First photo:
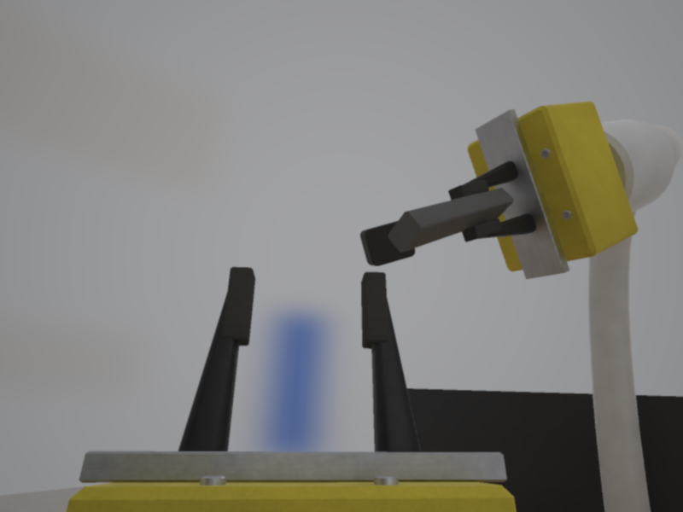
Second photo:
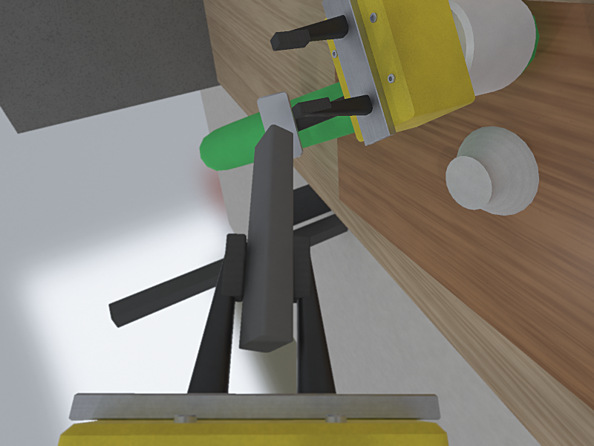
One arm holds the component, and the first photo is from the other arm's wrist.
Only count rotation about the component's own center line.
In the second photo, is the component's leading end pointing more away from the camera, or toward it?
Away
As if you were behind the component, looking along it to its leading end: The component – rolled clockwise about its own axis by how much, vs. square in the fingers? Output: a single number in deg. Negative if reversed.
+27
